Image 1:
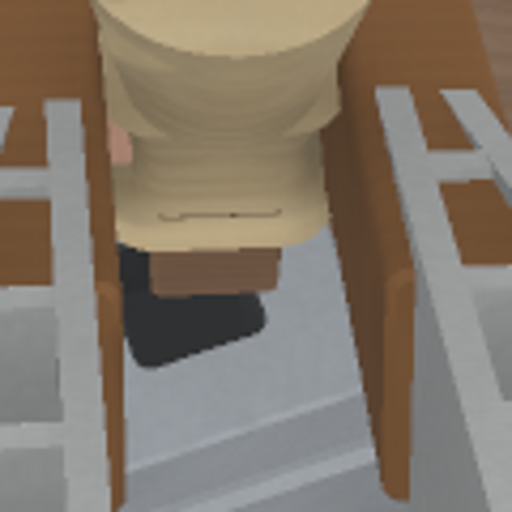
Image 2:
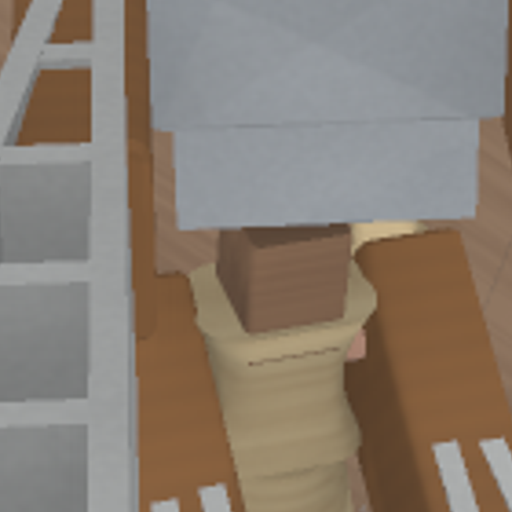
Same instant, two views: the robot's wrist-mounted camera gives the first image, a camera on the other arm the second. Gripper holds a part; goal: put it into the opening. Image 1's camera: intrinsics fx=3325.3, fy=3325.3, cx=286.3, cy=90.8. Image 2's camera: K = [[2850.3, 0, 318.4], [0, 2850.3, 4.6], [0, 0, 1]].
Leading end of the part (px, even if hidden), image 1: (211, 240)
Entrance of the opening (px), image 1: (182, 290)
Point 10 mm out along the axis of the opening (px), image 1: (177, 229)
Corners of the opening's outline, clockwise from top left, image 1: (100, 254), (222, 214), (265, 326), (141, 368)
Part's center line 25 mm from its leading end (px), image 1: (224, 40)
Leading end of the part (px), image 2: (287, 210)
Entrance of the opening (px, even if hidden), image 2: (317, 143)
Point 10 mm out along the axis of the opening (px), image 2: (317, 253)
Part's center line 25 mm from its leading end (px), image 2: (264, 458)
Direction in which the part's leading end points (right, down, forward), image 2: [0.08, -0.83, -0.56]
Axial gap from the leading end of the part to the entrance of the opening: 6.0 mm
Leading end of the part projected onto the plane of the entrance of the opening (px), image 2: (286, 143)
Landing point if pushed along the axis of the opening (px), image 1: (213, 276)
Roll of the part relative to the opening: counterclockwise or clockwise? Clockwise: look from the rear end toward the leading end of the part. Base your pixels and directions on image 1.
Clockwise
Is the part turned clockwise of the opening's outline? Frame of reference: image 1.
Yes.
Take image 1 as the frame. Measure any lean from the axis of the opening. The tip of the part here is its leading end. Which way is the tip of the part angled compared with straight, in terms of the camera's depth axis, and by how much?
Toward the camera, 4°
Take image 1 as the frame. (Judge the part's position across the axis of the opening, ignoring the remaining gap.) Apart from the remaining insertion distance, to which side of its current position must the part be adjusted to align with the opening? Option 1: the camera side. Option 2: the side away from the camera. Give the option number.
1
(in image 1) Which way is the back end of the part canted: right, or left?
It's canted right.
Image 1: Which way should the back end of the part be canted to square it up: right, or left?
It should be canted left.
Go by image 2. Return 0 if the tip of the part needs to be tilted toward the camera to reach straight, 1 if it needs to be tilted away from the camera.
1
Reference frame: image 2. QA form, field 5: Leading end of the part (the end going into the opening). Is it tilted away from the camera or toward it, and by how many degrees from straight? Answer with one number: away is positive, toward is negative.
-3°
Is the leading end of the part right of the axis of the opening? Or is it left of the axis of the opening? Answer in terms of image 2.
Left
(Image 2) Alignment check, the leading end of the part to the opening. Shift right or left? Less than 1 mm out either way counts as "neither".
Right
